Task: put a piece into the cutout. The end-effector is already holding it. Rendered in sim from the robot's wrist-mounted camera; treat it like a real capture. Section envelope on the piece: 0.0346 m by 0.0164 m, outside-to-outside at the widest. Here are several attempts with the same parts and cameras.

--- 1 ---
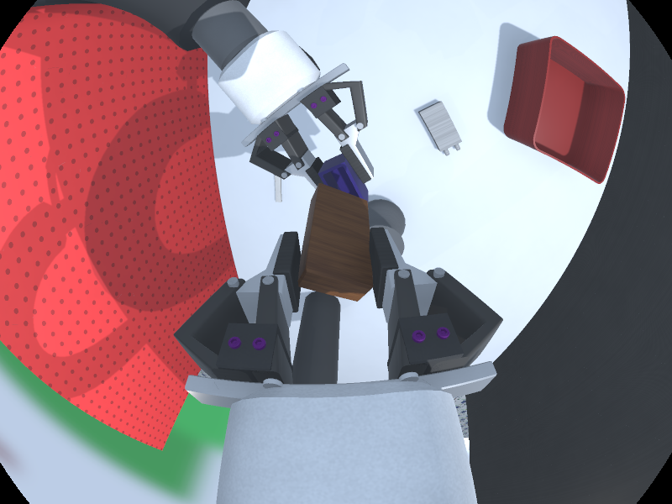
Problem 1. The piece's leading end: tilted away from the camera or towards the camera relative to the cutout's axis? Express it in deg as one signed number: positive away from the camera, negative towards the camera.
-9
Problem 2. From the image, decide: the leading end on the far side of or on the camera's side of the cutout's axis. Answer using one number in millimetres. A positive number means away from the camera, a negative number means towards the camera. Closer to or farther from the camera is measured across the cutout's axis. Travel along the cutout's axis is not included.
-2
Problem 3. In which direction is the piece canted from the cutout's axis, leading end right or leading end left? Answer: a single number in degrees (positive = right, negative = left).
-7

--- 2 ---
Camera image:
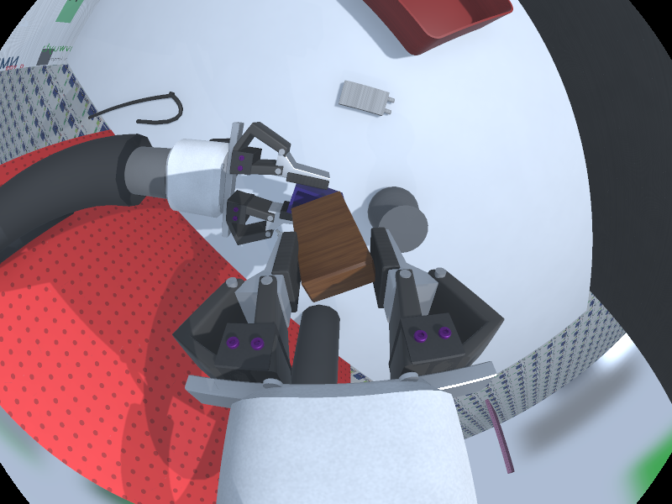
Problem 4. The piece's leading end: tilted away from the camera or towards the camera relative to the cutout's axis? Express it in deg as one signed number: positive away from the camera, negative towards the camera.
-10
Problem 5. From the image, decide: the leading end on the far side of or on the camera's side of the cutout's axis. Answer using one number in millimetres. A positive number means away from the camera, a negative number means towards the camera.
-6
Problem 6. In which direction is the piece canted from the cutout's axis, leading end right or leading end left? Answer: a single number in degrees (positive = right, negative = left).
-10

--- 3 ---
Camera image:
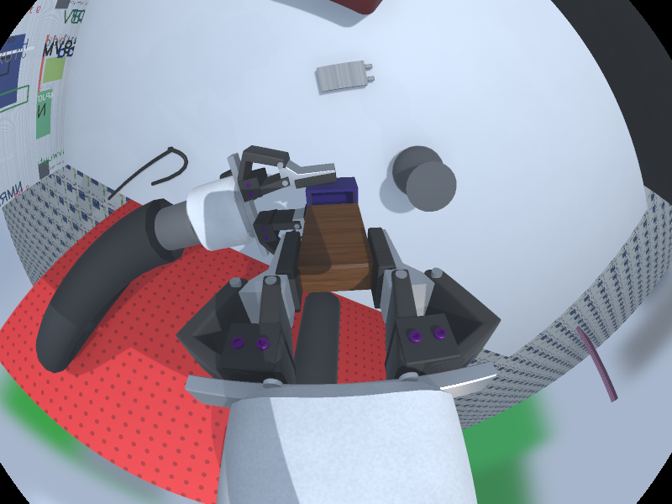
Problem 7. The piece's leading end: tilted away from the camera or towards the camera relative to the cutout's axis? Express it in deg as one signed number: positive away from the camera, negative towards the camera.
0
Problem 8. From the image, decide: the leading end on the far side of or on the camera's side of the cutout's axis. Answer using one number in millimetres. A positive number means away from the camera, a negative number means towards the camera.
0
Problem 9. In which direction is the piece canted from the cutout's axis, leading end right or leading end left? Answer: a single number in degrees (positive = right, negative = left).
0

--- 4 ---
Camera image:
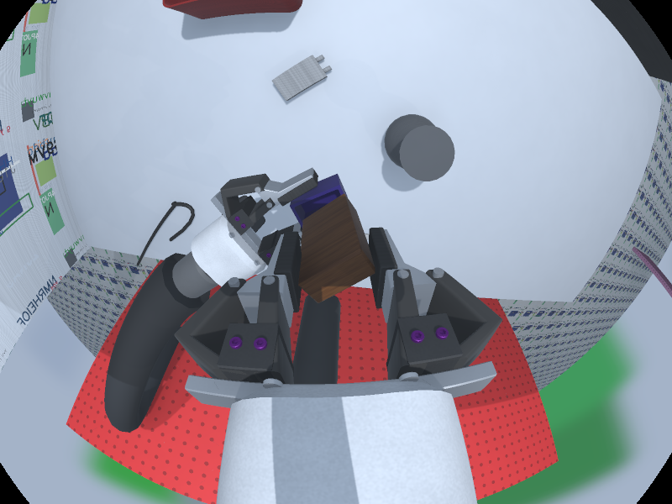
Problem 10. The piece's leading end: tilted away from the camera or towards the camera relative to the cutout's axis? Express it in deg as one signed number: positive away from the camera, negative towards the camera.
0
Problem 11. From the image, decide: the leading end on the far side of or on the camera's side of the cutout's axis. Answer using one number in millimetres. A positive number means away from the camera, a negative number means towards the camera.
0
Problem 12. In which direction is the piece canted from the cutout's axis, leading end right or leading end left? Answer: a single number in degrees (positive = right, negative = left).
-2

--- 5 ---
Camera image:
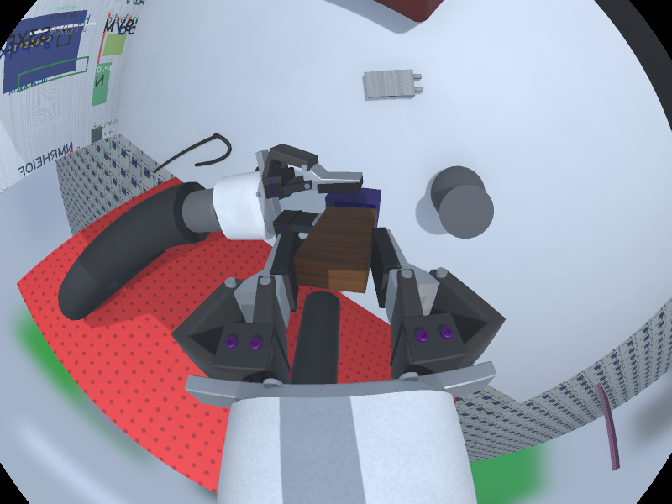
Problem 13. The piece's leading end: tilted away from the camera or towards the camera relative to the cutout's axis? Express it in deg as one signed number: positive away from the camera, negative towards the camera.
1
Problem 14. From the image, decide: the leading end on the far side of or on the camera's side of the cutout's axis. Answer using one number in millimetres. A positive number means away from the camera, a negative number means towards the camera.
-2
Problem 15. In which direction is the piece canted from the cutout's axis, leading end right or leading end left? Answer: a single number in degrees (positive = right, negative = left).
0

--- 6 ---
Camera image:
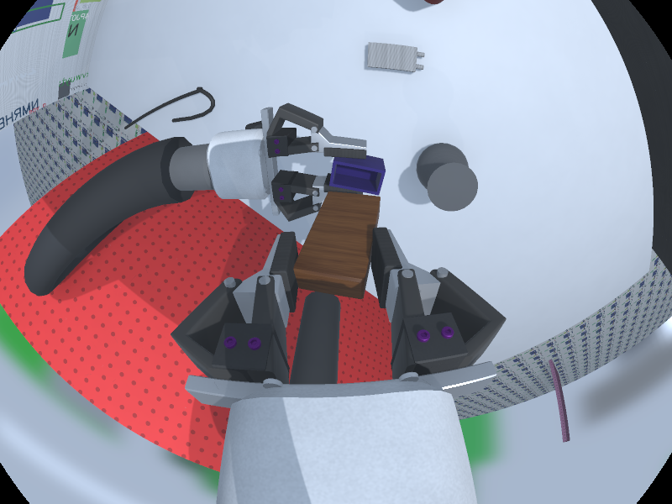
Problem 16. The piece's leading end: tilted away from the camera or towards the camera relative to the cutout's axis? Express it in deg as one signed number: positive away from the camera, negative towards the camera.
-7
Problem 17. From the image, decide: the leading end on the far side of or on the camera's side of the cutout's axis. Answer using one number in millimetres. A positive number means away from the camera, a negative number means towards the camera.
5
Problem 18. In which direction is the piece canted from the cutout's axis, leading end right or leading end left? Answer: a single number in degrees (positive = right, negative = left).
8

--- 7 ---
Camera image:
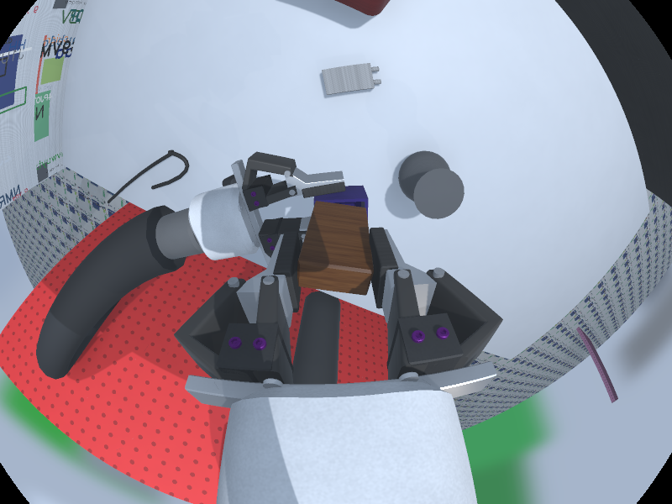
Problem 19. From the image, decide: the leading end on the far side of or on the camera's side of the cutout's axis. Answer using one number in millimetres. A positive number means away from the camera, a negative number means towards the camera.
-5
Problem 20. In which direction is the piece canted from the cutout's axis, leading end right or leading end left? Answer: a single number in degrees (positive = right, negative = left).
5
